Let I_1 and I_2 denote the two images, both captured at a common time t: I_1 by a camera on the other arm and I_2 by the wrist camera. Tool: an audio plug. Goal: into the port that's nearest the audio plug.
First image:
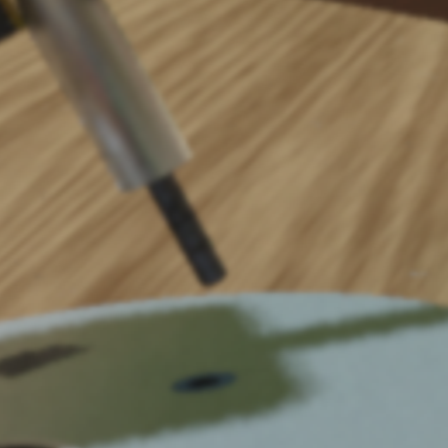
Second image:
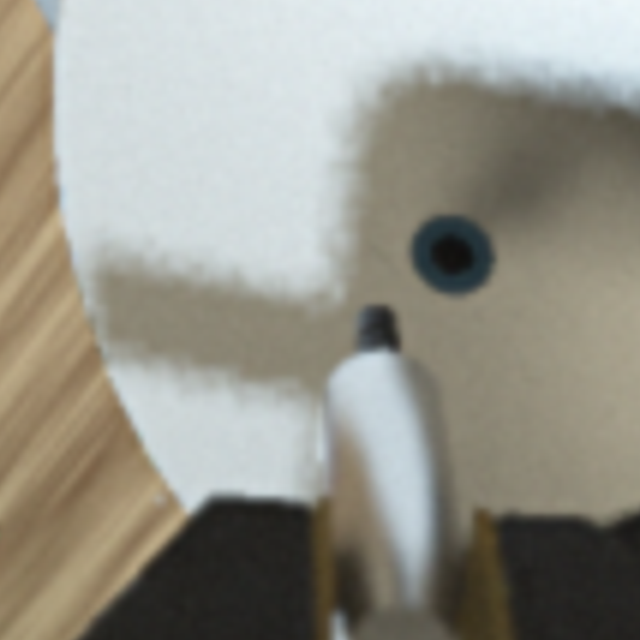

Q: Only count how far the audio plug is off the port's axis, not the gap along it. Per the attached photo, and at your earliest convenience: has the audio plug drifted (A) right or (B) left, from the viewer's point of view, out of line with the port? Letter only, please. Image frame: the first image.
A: A
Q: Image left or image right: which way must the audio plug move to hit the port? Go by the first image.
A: Image left
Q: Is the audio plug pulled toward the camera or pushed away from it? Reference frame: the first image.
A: pushed
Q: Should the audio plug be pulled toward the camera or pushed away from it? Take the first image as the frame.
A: pulled
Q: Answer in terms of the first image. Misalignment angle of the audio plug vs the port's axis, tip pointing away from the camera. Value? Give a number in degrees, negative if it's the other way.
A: 1
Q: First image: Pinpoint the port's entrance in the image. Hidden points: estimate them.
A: (204, 382)
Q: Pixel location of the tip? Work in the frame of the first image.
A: (216, 282)
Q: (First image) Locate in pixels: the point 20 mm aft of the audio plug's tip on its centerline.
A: (129, 126)
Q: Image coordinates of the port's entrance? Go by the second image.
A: (452, 255)
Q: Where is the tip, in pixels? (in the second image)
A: (376, 320)
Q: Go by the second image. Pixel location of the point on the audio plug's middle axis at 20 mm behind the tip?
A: (385, 446)
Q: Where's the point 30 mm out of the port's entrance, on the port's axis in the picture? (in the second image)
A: (347, 408)
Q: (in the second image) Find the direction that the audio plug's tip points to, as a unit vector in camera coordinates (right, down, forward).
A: [-0.02, -0.25, 0.97]
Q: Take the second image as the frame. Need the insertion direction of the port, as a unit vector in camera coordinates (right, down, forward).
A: [0.29, -0.20, 0.93]
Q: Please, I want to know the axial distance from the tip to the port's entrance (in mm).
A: 11
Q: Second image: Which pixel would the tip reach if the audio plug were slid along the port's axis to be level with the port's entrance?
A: (410, 272)
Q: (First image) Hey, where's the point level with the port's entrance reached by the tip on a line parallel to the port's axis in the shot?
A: (231, 371)
